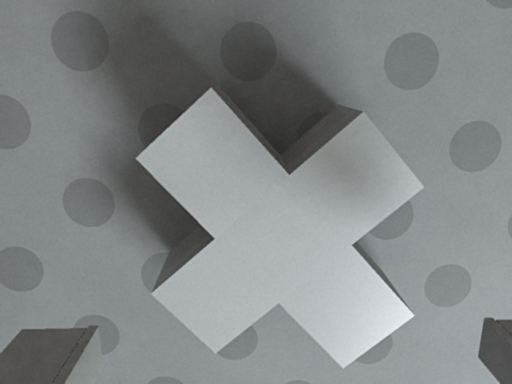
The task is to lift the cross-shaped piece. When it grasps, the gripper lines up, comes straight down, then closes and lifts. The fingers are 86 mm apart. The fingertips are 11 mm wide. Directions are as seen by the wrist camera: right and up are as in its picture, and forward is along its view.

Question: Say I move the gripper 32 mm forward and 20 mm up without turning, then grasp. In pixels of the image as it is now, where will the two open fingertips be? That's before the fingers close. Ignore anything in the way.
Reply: [139, 241] and [421, 236]

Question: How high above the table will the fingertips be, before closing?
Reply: 27 mm

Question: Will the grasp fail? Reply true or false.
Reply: false

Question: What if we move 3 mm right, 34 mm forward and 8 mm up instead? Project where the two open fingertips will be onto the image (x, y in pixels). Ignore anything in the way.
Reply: [152, 276] and [429, 271]

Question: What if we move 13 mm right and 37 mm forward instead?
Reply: [187, 301] and [457, 296]

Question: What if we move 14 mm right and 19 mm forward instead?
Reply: [180, 318] and [492, 312]
